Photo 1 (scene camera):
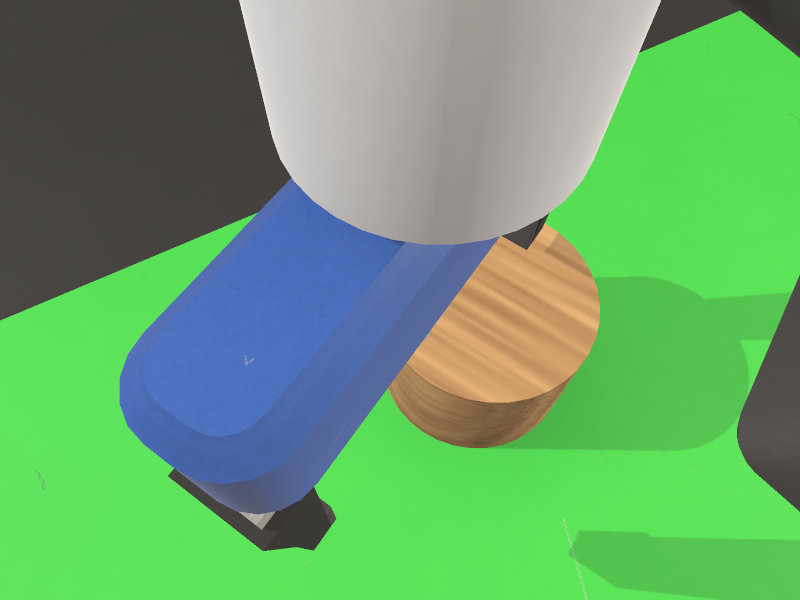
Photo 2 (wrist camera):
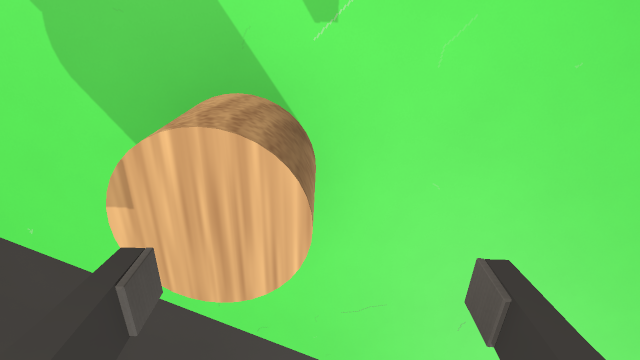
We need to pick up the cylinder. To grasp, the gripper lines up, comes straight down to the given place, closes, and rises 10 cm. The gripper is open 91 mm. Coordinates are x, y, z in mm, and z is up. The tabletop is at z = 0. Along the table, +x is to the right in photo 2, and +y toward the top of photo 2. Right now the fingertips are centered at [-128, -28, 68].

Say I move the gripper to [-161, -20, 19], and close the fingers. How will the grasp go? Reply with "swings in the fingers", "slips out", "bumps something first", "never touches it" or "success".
success
